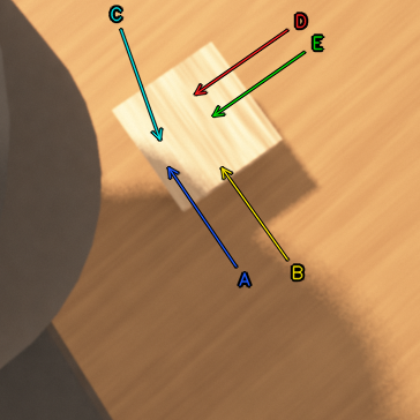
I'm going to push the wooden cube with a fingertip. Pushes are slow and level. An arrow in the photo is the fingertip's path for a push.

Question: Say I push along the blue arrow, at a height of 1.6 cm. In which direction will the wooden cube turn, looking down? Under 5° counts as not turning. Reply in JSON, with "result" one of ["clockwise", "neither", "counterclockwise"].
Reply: {"result": "clockwise"}

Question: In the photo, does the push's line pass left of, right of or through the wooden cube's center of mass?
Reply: Left of it

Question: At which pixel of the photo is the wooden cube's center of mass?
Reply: (196, 133)

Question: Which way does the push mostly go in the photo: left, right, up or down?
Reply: up

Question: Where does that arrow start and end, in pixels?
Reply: From (236, 266) to (168, 167)
